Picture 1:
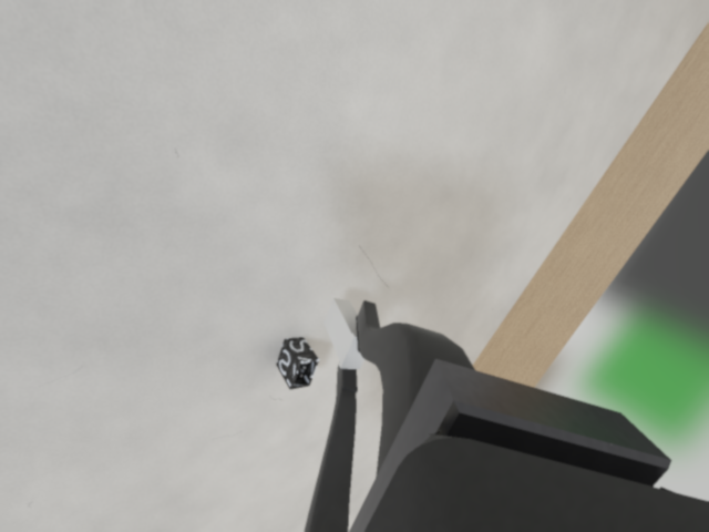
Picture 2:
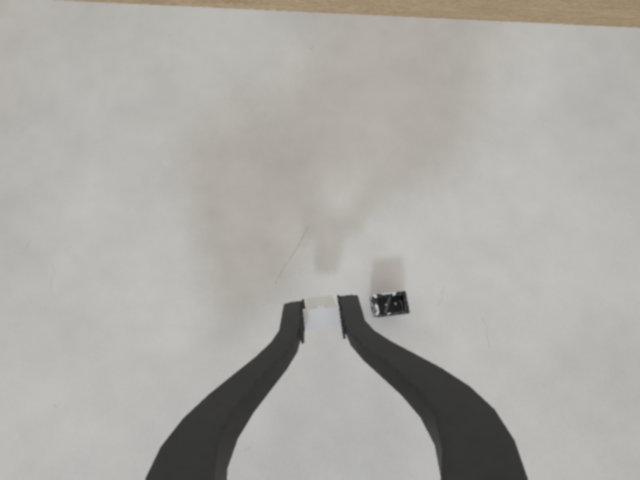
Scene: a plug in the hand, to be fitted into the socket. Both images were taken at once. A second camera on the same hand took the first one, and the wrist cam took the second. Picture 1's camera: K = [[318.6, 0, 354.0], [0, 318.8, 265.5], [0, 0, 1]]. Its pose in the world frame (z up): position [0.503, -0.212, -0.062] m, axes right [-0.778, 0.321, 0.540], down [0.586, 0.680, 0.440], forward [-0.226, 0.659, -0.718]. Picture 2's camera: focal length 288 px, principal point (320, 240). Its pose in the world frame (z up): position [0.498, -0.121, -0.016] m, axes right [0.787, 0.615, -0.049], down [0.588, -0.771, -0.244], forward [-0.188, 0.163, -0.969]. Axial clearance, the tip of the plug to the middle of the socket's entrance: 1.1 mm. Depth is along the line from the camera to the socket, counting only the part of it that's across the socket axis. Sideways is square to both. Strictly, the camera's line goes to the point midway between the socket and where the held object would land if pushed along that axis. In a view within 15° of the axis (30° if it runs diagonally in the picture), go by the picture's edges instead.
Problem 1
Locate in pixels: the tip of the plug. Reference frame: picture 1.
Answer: (336, 311)

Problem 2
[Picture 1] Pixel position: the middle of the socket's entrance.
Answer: (304, 374)

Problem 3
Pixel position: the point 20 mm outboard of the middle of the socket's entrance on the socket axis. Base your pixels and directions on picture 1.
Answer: (328, 411)

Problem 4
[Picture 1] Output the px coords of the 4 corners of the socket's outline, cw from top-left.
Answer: (300, 363), (316, 361), (308, 384), (292, 387)

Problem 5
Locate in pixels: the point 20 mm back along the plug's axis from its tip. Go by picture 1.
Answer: (353, 345)

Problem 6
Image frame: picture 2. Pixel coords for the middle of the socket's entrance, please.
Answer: (391, 304)

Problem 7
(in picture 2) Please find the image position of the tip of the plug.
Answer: (320, 304)

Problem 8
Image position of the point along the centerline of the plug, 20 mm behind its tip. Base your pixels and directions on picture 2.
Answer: (321, 315)

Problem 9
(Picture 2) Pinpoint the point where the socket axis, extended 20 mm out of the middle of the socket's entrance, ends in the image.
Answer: (401, 302)

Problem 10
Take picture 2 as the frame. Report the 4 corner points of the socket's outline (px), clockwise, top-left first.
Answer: (376, 297), (403, 294), (406, 310), (379, 314)

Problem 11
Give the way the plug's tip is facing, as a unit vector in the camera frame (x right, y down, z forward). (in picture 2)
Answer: [-0.02, 0.01, 1.00]

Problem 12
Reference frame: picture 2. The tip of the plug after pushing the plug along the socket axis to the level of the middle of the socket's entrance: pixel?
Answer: (320, 304)

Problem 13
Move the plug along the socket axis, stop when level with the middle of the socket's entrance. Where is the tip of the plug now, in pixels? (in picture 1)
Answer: (334, 309)

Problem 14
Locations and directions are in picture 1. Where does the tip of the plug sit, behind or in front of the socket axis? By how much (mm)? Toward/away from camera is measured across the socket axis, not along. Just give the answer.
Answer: In front, 19.3 mm

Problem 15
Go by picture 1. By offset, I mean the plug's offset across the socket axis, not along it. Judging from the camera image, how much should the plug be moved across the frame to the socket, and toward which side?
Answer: 24.5 mm toward the left

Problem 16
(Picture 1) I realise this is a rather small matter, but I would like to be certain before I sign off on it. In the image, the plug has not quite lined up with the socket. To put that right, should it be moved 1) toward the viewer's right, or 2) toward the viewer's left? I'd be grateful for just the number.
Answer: 2

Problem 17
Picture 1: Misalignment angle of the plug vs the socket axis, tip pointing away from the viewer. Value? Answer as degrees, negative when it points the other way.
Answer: +8

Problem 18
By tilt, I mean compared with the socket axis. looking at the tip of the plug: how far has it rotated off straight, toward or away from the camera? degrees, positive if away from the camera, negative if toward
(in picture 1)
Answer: +8°

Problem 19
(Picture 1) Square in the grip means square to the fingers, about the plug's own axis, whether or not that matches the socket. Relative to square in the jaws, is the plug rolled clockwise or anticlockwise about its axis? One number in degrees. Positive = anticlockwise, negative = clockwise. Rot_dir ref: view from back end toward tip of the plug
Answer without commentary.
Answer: -1

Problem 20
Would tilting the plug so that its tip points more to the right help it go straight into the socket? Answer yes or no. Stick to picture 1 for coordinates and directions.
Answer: no

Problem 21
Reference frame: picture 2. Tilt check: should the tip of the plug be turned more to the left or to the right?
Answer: right

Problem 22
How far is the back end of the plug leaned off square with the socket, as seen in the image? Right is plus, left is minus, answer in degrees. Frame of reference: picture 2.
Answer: 4°

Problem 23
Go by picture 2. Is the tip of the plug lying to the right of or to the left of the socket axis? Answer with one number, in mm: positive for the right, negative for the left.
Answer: -31.2

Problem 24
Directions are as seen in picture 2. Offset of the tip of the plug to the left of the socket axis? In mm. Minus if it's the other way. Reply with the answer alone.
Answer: +31.2
